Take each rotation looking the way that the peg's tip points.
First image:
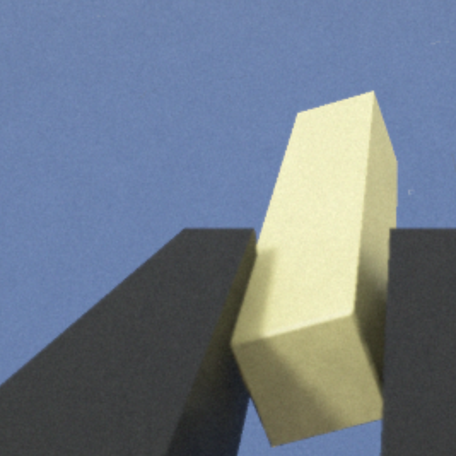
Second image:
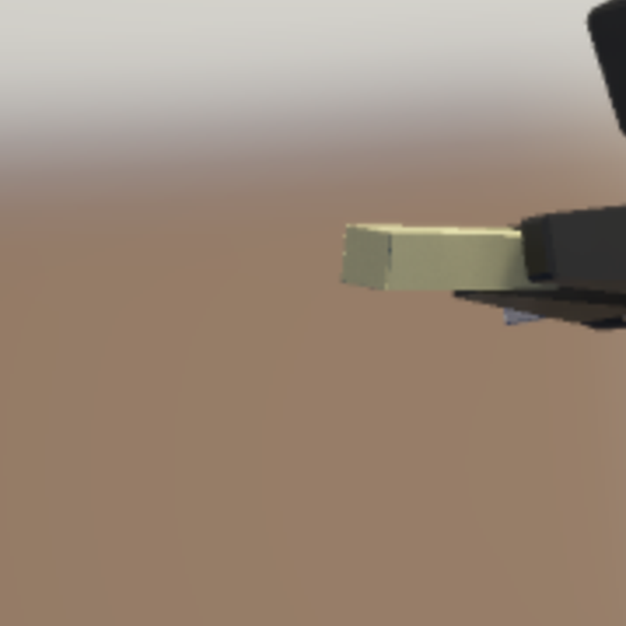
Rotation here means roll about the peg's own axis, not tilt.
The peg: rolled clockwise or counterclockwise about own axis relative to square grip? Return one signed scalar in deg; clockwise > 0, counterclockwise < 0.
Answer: -17

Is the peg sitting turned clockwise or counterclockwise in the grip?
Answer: Counterclockwise
